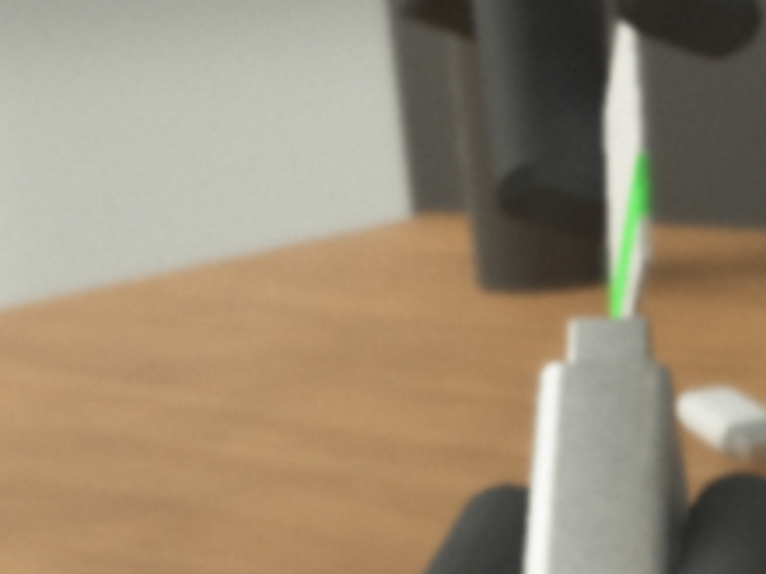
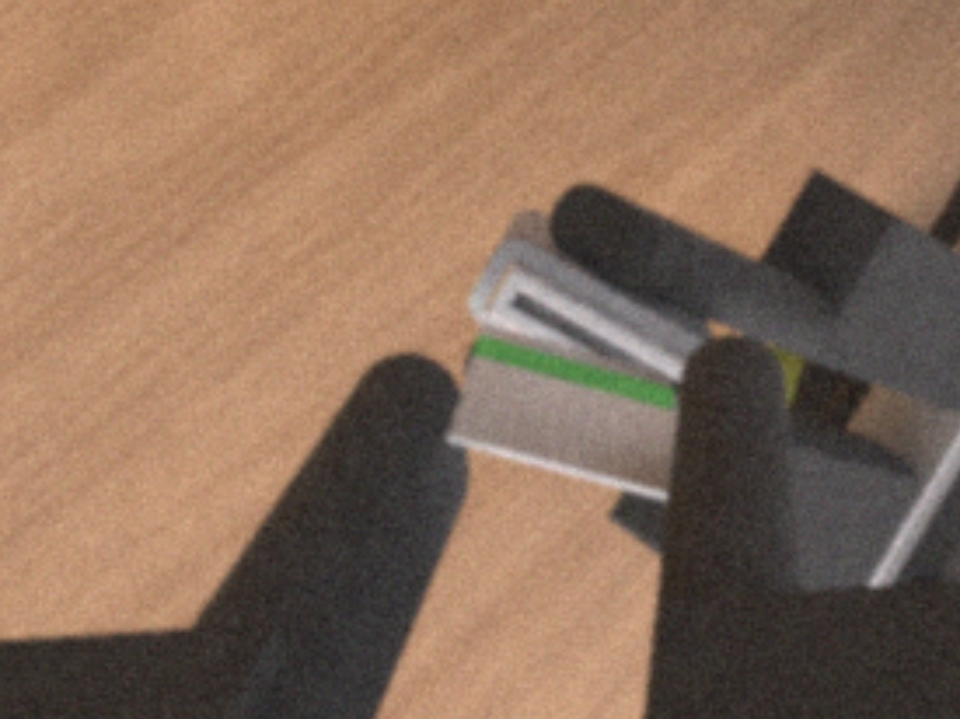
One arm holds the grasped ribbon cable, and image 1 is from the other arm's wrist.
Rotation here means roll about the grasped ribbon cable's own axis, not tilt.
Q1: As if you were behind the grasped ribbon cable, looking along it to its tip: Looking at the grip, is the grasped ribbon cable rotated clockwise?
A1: Yes
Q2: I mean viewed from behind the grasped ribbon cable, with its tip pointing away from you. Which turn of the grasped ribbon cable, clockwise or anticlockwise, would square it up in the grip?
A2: Anticlockwise
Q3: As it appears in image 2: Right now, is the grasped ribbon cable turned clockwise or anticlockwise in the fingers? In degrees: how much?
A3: Clockwise, 21 degrees
